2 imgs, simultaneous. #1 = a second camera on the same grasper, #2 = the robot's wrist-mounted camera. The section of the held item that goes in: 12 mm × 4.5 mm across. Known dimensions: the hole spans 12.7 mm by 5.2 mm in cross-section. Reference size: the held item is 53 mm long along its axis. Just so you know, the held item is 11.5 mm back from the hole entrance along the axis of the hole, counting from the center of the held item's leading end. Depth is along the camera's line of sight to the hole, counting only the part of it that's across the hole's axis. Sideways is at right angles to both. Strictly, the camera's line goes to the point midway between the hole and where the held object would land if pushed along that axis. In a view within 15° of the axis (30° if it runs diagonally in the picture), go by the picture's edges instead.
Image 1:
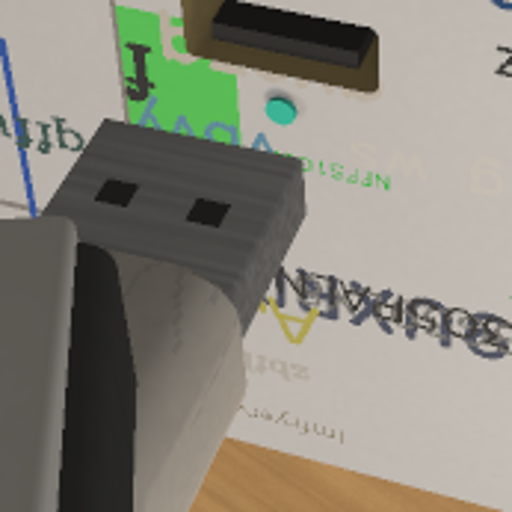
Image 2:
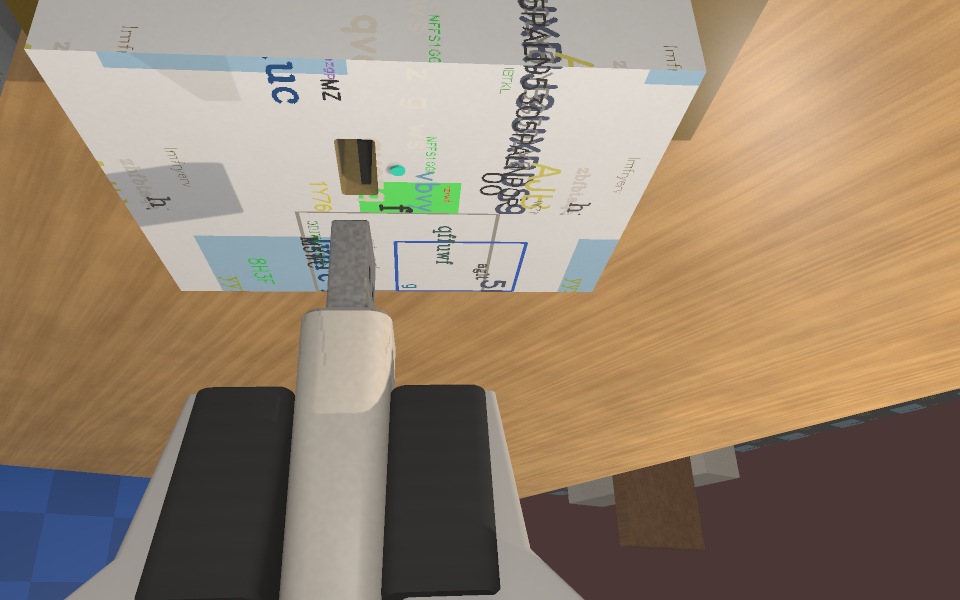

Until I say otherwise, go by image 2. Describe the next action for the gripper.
It's lined up and straight, so slide it straight in.
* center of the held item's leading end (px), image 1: (206, 164)
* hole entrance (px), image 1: (279, 42)
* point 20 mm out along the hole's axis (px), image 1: (148, 270)
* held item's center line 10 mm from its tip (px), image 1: (134, 287)
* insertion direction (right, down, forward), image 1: [0.33, -0.66, 0.68]
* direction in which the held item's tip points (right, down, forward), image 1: [0.33, -0.65, 0.69]
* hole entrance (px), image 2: (357, 168)
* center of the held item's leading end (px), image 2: (354, 243)
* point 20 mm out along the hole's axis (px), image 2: (352, 303)
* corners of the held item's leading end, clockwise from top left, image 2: (331, 218), (369, 219), (375, 265), (342, 265)
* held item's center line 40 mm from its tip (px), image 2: (339, 578)
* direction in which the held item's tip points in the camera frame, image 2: [-0.03, -0.91, 0.42]
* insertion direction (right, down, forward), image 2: [-0.04, -0.90, 0.43]
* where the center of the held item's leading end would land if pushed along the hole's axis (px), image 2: (357, 169)
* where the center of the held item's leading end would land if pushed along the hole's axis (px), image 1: (276, 42)
